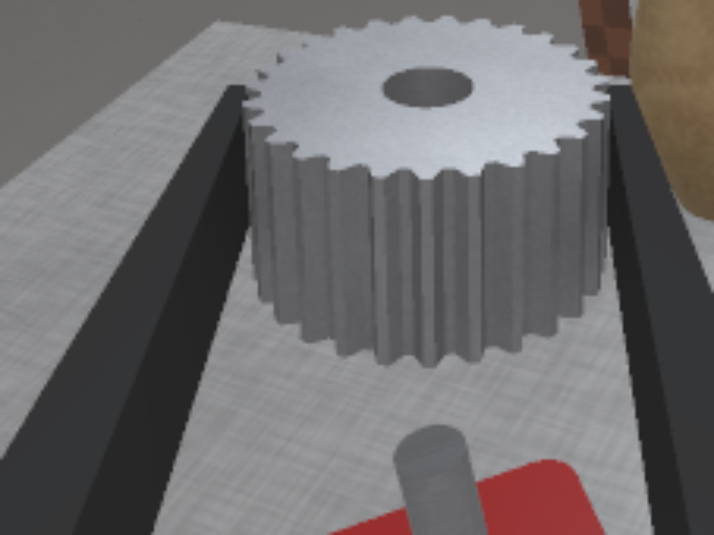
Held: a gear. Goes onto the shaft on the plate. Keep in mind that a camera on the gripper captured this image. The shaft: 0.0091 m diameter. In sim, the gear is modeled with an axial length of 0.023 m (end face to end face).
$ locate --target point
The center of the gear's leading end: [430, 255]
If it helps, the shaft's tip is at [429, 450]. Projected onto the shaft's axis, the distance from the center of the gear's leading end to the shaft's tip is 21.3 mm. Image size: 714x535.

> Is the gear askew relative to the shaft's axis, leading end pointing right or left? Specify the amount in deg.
Left, 11°
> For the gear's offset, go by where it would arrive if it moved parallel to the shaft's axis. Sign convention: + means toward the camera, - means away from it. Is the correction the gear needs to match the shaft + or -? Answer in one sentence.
The correction is +.
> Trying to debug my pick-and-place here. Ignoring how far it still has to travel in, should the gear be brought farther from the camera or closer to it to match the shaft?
Closer
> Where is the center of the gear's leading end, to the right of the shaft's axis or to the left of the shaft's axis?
Right
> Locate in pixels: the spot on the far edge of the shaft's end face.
[424, 426]
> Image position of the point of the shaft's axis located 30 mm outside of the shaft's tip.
[377, 238]
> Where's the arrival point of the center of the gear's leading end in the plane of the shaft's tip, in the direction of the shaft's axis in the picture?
[464, 399]
